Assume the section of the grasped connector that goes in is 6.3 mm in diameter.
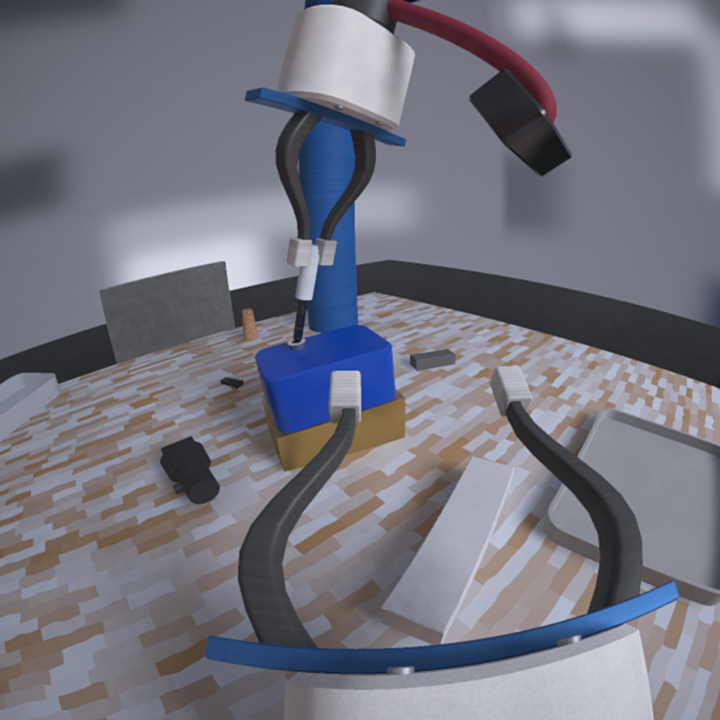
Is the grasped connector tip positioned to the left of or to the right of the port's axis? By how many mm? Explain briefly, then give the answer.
Tip at [297, 339], port at [296, 341]
Gap along the axis ≈ 0.8 mm
Pushed straight in, it lands at [297, 340]
Its miss has a component of 1.3 px to the right
Scale that way ≈ 1.49 px/mm
Offset = 1.3 / 1.49 = 0.9 mm
Answer: 0.9 mm right
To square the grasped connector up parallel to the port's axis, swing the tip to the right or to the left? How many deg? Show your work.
Tip at [297, 339]
50 mm back along its center line: [308, 267]
If it were straight, that would be at [284, 266]
The difference has a component of 24.0 px to the right
At about 1.6 px/mm, that's 24.0 / 1.6 = 15.0 mm
Its back end leans asin(15.0 / 50) = 17° that way, so its tip points to the left
Answer: 17° right
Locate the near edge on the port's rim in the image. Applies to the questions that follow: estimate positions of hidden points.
[296, 343]
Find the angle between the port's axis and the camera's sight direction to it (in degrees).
70
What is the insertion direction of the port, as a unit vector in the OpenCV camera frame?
[0.11, 0.90, 0.42]
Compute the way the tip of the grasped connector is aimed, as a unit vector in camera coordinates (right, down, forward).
[-0.20, 0.88, 0.44]
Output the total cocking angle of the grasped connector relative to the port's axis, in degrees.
18
